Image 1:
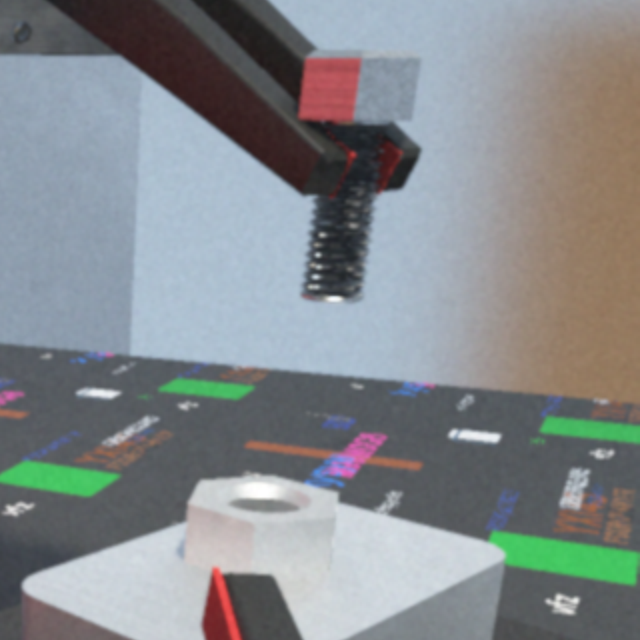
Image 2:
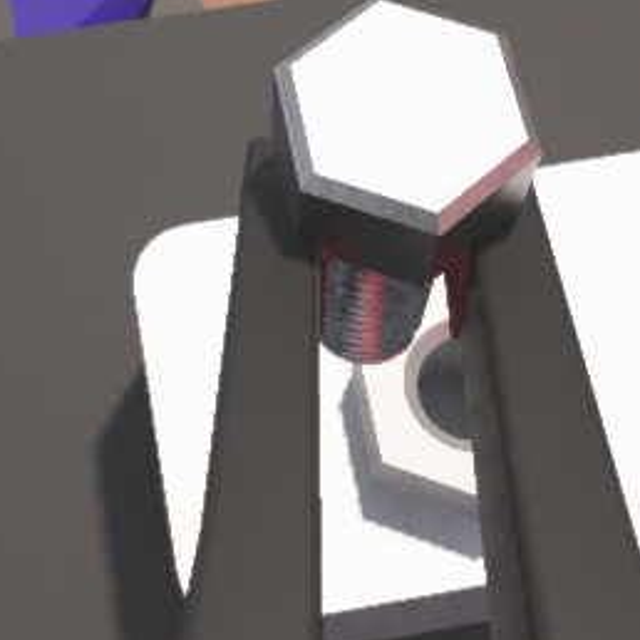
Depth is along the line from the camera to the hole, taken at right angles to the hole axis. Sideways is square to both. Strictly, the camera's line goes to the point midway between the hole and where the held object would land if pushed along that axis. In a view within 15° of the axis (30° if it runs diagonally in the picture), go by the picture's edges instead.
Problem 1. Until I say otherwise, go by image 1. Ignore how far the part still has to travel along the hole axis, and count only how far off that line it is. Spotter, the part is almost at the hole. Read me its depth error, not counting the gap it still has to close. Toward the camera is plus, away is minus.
-14.4 mm
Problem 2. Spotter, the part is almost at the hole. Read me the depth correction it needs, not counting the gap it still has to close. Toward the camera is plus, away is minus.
+14.4 mm
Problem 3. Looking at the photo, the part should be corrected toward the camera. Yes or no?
Yes
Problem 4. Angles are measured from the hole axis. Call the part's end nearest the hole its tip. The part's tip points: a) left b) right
a
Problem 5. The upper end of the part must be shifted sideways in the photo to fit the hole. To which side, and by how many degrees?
Left, 1.8°
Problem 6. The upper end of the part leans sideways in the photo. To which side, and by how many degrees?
Right, 1.8°
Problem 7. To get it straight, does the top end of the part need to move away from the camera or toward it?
Away
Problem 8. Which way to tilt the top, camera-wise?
Away from the camera.
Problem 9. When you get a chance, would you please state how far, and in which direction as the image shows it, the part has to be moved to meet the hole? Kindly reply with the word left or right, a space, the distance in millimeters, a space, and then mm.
left 8.8 mm
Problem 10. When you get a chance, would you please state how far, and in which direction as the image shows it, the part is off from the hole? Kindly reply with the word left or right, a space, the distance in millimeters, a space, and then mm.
right 8.8 mm
